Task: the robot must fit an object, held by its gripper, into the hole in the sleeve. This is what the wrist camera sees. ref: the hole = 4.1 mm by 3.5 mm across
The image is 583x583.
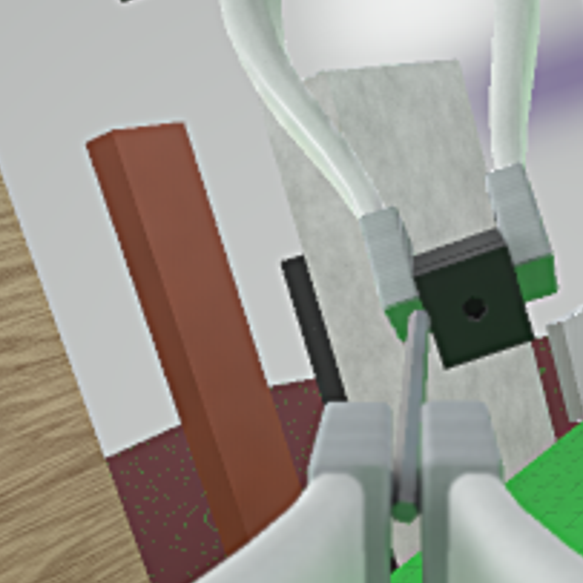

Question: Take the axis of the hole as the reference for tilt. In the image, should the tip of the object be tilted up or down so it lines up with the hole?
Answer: down

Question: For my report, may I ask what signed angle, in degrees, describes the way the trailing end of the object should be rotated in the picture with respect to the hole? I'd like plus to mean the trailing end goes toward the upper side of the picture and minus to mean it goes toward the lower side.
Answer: +7.2°

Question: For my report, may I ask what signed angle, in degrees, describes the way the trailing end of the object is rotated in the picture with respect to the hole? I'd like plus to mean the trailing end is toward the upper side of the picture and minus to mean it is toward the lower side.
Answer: -7.2°

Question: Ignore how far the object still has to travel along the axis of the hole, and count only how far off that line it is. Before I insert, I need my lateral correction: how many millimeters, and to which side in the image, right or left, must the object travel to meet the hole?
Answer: 10.1 mm, right

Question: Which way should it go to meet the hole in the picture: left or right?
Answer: Right

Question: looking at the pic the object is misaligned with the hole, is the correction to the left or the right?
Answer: to the right

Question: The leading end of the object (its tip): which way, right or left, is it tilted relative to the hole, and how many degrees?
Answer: Right, 1.9°

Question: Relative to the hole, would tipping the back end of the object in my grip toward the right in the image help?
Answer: Yes

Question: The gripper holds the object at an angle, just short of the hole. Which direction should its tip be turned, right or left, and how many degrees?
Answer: Left, 1.9 degrees
